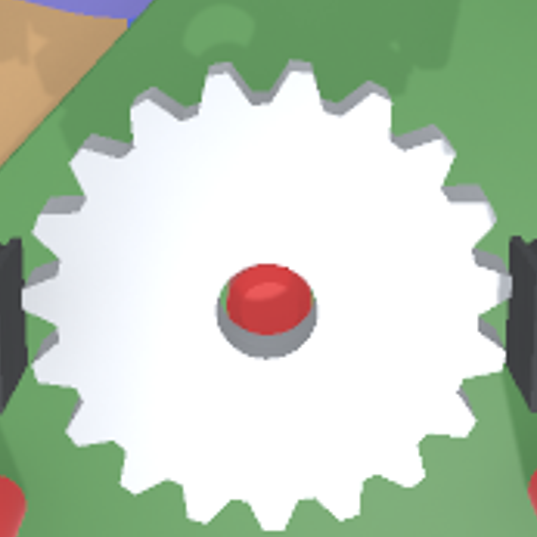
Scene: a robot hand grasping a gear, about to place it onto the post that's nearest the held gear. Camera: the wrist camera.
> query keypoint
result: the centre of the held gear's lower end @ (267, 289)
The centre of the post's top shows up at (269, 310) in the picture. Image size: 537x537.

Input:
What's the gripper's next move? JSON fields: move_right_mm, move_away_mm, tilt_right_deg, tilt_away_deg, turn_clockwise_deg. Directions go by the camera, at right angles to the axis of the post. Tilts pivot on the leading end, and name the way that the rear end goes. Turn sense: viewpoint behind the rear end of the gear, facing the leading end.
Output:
{"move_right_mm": 0.3, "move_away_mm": 3.2, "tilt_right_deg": 0, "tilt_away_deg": -3, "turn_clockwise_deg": 0}
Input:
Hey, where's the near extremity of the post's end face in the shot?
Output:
(269, 282)
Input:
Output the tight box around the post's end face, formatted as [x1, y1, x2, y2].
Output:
[240, 282, 298, 337]
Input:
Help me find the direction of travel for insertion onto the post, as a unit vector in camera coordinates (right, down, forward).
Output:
[0.00, -0.21, 0.98]
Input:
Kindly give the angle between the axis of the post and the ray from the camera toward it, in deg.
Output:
18.7°
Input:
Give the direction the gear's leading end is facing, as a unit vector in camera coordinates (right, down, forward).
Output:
[0.01, -0.25, 0.97]
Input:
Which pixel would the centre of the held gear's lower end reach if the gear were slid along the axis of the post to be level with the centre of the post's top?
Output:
(267, 286)
